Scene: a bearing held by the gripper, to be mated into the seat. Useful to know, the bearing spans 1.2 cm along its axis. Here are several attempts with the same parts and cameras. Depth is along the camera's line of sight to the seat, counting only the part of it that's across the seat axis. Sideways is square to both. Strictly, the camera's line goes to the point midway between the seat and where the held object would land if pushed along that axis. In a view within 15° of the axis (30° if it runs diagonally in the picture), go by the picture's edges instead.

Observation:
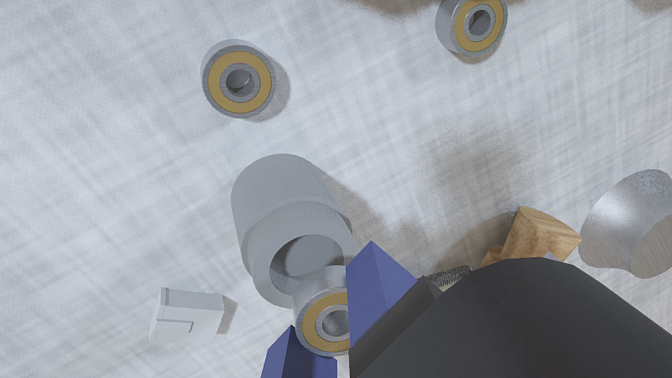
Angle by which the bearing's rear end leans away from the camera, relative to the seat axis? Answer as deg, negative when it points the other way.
-8
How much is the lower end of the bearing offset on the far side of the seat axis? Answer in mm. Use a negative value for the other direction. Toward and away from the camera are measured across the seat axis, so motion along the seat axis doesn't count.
4
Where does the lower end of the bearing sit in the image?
(332, 299)
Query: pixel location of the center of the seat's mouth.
(307, 266)
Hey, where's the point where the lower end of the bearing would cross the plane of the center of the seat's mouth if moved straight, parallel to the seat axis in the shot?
(319, 271)

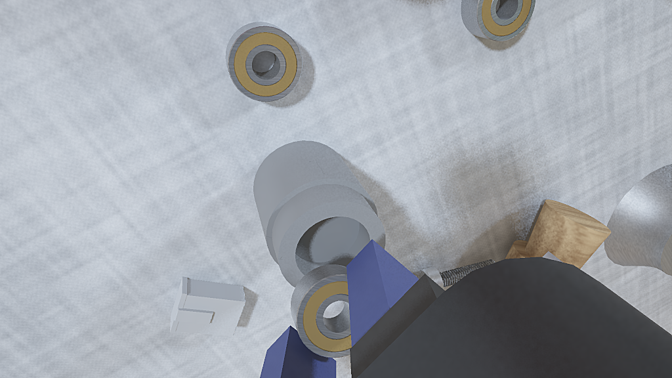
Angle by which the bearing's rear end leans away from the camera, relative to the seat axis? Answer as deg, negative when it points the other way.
-21
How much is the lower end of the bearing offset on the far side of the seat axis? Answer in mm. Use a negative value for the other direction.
9
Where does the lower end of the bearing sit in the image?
(330, 303)
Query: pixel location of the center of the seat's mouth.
(333, 250)
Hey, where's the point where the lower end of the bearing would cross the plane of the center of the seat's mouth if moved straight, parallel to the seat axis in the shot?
(320, 280)

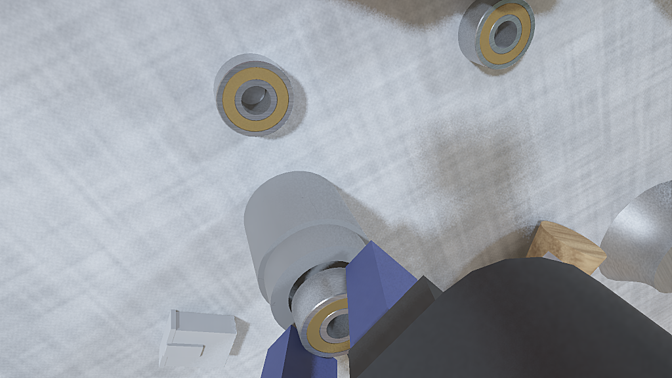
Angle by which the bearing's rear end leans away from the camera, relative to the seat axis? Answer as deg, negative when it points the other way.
0
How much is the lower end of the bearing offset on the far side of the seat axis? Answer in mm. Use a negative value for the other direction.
0
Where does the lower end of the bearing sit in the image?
(330, 300)
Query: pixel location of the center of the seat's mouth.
(328, 294)
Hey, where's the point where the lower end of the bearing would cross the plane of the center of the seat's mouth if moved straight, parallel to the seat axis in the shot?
(328, 294)

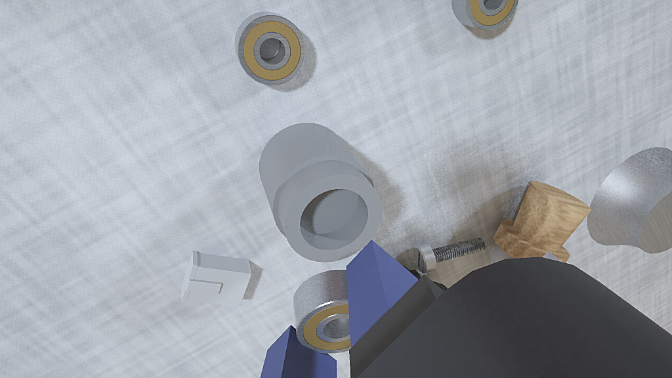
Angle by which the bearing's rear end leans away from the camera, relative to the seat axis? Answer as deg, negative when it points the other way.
5
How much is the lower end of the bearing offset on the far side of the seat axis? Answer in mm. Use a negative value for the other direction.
6
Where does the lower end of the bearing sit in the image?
(333, 297)
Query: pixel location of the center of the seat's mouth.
(334, 220)
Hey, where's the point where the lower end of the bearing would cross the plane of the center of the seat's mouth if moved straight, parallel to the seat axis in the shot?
(311, 246)

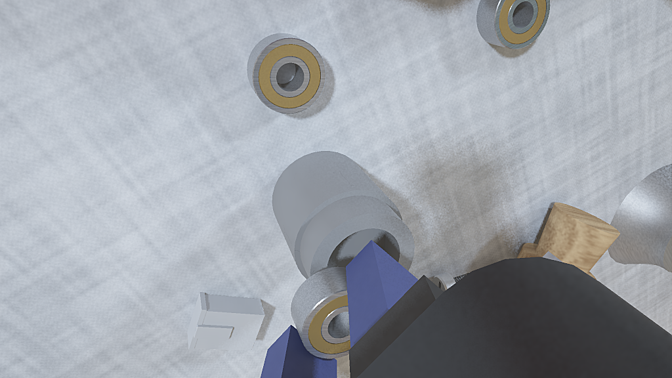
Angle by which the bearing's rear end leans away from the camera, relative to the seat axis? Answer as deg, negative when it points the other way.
-1
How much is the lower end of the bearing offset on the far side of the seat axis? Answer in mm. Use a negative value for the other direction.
1
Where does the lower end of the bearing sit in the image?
(329, 301)
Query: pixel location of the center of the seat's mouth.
(364, 262)
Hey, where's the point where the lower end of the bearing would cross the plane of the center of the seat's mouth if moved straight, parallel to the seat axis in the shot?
(323, 288)

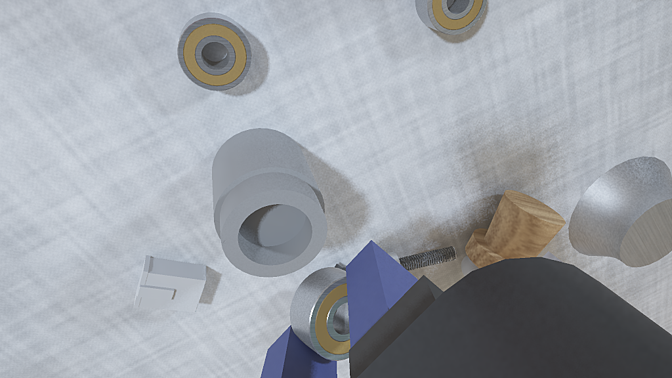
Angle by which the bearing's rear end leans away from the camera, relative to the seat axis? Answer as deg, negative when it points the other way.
-18
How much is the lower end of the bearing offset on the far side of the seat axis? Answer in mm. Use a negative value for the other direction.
12
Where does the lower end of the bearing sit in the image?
(325, 306)
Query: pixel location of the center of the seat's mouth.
(275, 235)
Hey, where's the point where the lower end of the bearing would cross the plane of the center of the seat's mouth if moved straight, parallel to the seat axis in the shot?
(308, 254)

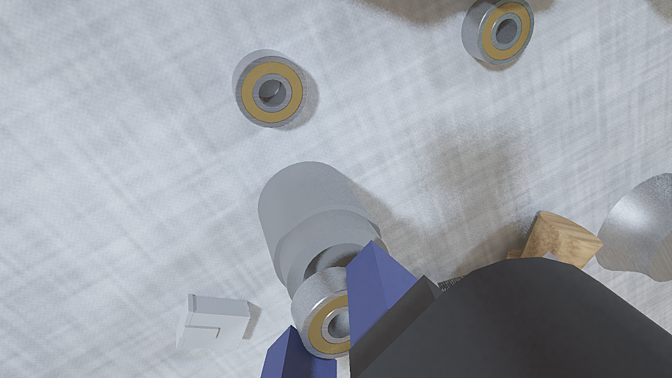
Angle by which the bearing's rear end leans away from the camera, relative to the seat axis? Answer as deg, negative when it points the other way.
-3
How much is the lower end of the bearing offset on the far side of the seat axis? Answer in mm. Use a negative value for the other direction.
-3
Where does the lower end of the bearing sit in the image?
(329, 301)
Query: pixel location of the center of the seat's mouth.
(340, 274)
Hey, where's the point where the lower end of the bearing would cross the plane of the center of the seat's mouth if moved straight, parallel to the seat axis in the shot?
(319, 278)

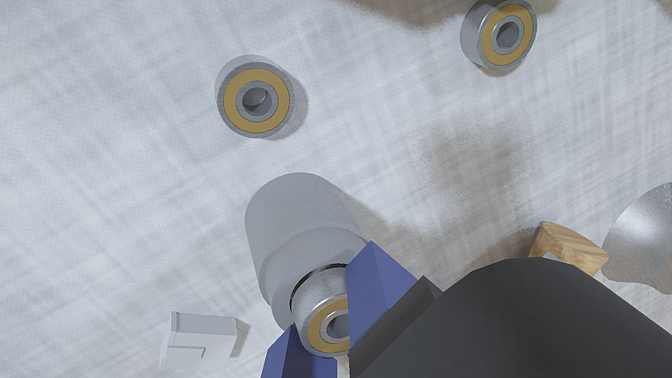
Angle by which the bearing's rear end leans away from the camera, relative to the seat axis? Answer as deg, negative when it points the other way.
0
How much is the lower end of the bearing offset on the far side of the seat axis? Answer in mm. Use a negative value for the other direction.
0
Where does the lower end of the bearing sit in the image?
(330, 300)
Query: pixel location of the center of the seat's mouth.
(329, 296)
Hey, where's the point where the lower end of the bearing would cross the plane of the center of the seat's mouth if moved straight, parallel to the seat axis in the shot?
(329, 296)
